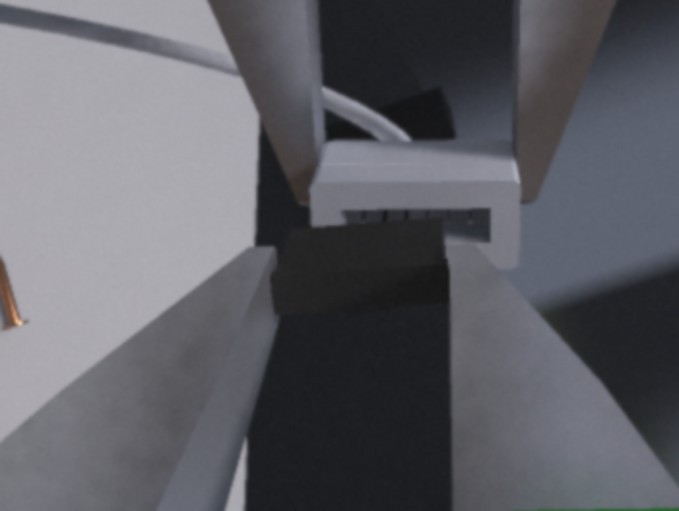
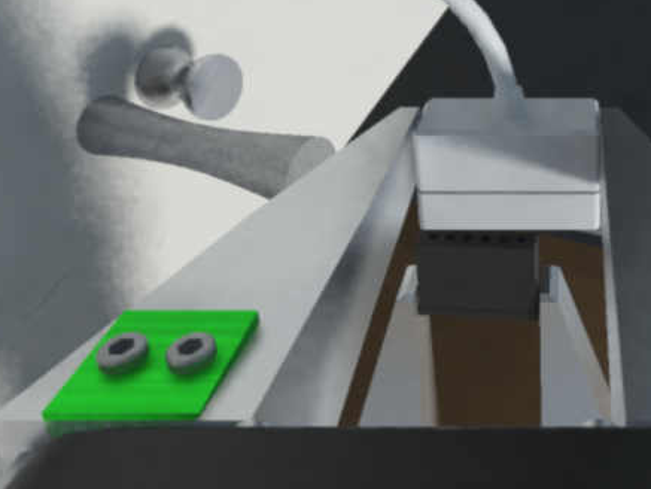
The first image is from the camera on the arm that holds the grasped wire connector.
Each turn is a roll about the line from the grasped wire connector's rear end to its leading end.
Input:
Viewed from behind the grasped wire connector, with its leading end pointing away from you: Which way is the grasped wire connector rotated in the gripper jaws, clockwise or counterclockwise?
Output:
counterclockwise
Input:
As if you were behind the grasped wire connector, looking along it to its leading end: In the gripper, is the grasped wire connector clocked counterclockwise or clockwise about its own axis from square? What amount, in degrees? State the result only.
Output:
4 degrees counterclockwise
